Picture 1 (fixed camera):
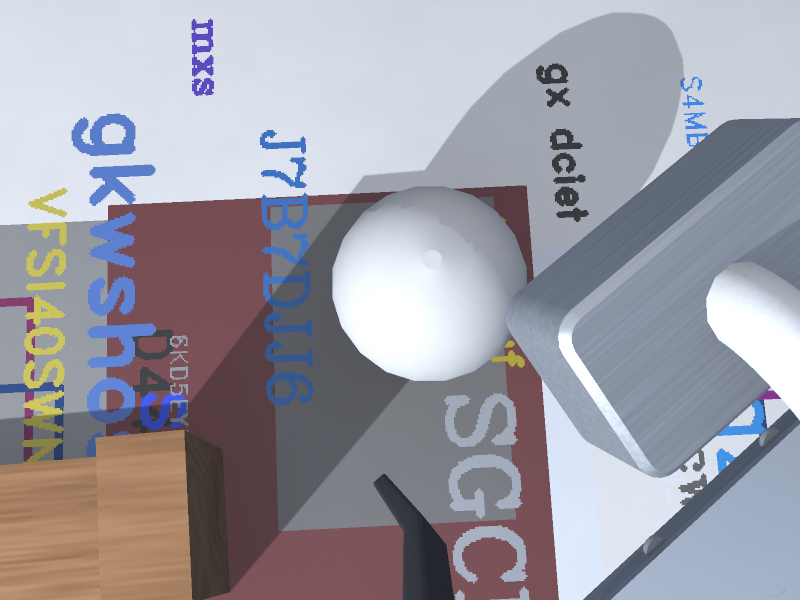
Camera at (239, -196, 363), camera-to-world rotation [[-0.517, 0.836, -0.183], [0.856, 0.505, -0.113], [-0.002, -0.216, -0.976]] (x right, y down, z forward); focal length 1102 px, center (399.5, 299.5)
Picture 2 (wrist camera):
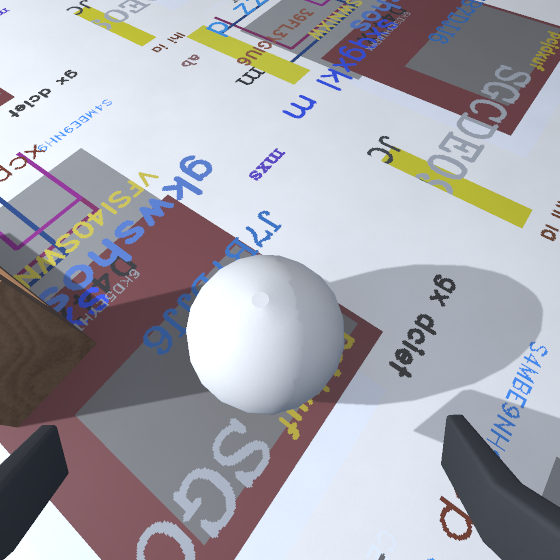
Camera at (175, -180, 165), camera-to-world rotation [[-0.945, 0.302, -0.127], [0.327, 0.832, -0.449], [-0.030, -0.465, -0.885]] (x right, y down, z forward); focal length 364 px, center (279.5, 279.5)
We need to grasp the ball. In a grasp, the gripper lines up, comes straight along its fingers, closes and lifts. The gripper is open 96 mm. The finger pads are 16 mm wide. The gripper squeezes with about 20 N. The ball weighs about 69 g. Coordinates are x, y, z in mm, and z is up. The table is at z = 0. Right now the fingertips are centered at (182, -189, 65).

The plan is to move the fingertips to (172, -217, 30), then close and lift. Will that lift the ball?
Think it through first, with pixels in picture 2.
Open fingertips: (137, 368) and (394, 361)
Their height above the table: 30 mm
Way in: clear.
The fingers overlap it by 21 mm from their tips.
Width at the pads: 56 mm
Once gripped, the pads press on it about 20° from head-on.
Weight: about 69 g
Center of mass: (266, 332)
The pads can hold that.
Answer: Yes.

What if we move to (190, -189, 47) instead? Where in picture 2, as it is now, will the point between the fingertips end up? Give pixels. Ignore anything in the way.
(233, 458)

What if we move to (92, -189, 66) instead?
(558, 329)

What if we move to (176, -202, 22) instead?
(269, 411)

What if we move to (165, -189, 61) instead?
(313, 424)

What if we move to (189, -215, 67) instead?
(200, 357)
